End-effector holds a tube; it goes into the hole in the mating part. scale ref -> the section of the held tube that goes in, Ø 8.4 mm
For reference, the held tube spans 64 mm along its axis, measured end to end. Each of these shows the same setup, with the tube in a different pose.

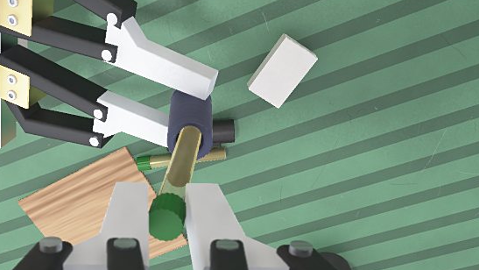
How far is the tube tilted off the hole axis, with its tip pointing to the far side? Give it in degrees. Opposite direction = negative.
+9
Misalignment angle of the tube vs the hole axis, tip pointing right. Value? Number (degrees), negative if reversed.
+6

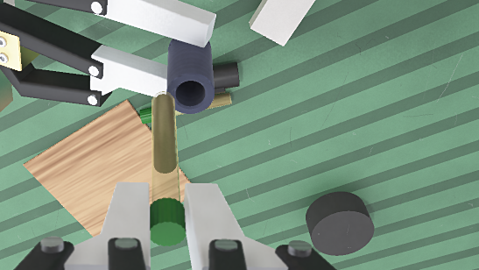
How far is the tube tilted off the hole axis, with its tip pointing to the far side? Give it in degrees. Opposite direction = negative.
0
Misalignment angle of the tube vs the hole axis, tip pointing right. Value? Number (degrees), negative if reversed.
-2

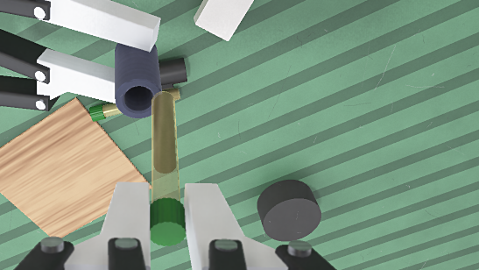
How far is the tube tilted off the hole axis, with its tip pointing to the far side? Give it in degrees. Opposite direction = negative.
+2
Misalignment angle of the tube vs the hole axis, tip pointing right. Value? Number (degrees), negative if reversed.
+3

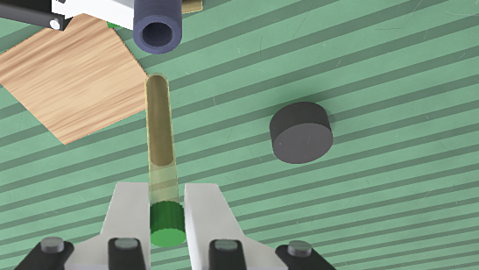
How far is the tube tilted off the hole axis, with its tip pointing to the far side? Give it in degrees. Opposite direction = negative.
+5
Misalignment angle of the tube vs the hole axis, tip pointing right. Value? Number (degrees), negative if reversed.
-4

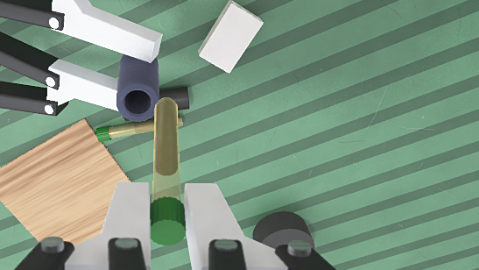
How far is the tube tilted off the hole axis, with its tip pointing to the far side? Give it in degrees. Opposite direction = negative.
-1
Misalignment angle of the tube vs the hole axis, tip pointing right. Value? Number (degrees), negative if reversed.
+1

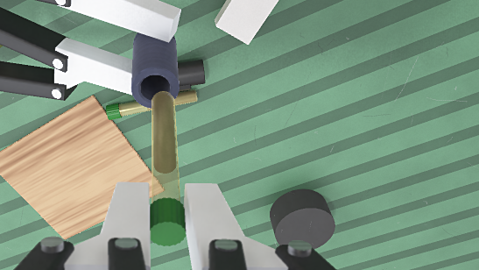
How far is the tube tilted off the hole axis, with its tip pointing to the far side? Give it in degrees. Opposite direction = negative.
0
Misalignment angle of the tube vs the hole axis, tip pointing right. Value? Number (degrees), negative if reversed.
0

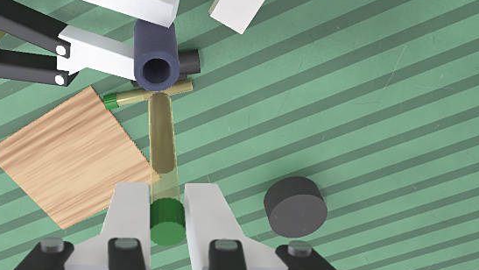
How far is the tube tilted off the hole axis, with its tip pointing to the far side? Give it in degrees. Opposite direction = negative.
0
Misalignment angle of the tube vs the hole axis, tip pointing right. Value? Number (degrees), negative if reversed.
0

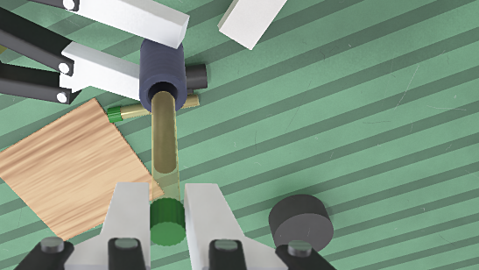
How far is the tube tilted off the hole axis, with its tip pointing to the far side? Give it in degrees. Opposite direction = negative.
0
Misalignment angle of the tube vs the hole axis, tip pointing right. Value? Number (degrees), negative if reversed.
0
